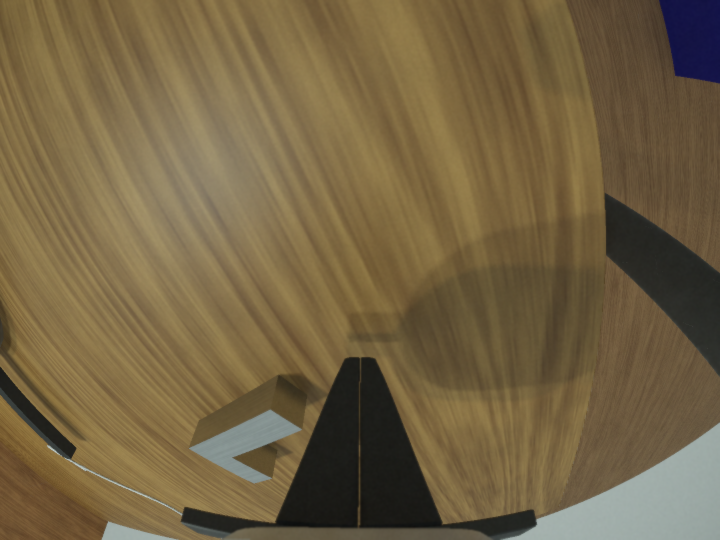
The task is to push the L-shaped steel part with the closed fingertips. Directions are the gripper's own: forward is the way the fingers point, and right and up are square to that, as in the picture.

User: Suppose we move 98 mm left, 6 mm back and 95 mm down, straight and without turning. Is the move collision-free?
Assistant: No
